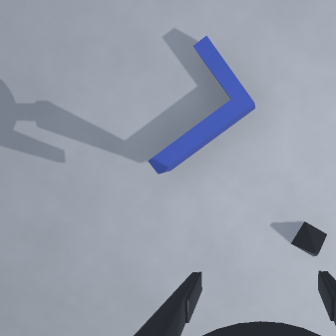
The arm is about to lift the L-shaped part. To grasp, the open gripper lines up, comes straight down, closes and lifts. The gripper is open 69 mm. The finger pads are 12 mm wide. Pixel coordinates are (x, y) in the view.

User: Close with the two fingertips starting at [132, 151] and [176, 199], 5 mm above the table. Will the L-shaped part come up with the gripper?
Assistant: No
